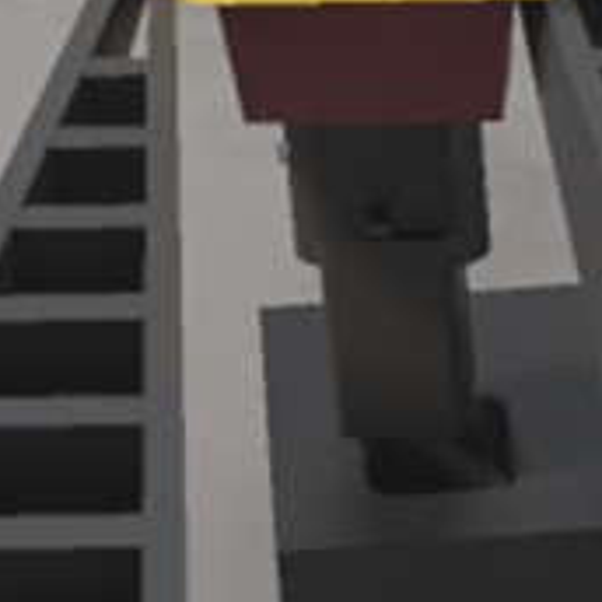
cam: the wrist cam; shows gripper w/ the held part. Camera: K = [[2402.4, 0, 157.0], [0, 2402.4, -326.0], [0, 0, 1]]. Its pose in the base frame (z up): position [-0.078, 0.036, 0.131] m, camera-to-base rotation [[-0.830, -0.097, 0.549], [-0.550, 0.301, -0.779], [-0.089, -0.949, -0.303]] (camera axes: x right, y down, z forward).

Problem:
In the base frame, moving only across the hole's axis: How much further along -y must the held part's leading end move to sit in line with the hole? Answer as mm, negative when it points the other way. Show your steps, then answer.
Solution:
Move right ≈ 2.4 mm, along [-0.87, -0.50, 0.00]
Move farther from the camera ≈ 0.1 mm, along [0.50, -0.87, 0.00]
y: 2.4 × -0.5 + 0.1 × -0.87 = -1.3 mm
Final answer: 1.3
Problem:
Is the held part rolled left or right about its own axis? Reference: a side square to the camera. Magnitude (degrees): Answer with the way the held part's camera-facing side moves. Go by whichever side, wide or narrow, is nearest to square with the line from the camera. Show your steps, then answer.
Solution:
Across its leading end, its midline runs from [344, 405] to [468, 407]
Square to the camera, that would run from [344, 410] to [468, 402]
So it's rolled about 9° left
Final answer: left, 9 degrees
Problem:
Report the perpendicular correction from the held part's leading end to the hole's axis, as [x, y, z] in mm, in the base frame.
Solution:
[-2.0, -1.3, 0.0]
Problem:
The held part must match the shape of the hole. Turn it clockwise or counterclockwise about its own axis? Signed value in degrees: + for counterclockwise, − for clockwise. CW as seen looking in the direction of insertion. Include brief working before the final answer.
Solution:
Across its leading end, its midline runs from [344, 405] to [468, 407]
Matched to the hole, that would run from [344, 411] to [468, 401]
So it's rolled about 11° clockwise
Final answer: 11
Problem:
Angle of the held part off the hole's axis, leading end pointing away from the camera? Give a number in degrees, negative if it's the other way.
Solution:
-5
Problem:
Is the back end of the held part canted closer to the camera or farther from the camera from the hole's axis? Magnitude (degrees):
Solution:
farther, 5 degrees
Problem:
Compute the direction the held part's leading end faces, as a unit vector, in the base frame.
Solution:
[-0.06, 0.07, -1.00]
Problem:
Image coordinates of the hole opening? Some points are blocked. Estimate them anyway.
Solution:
[439, 442]
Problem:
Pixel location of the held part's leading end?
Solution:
[406, 406]
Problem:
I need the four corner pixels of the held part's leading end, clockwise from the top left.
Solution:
[352, 373], [473, 375], [463, 441], [336, 438]
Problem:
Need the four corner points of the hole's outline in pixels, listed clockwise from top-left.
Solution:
[359, 403], [503, 393], [524, 483], [371, 494]
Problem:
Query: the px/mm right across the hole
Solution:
13.0
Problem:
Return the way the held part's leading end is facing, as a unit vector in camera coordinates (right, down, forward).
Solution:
[0.10, 0.97, 0.22]
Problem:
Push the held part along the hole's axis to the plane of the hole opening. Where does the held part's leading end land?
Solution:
[408, 444]
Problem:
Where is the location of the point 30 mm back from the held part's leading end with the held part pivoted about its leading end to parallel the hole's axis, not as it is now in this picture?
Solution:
[382, 56]
